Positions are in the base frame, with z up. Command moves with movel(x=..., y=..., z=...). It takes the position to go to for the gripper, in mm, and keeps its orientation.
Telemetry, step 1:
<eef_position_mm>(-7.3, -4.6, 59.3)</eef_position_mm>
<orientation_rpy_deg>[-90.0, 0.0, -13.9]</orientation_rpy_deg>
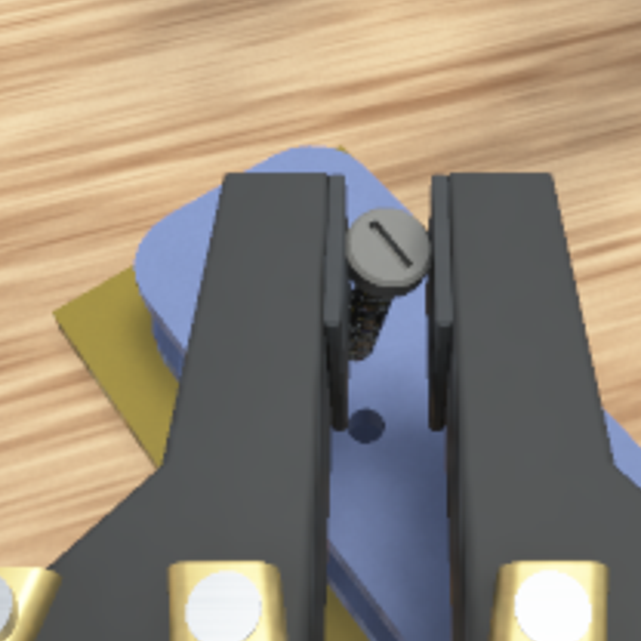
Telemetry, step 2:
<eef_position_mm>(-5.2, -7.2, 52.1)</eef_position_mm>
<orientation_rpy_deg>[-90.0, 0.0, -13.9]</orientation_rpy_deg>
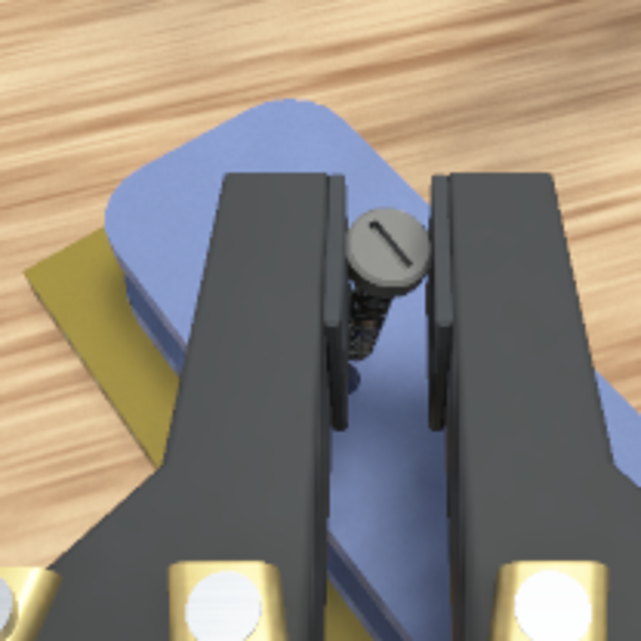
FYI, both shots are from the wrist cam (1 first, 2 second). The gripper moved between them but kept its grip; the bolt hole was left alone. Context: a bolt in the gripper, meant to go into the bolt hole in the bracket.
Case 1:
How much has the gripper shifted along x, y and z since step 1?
(2.1, -2.6, -7.2)
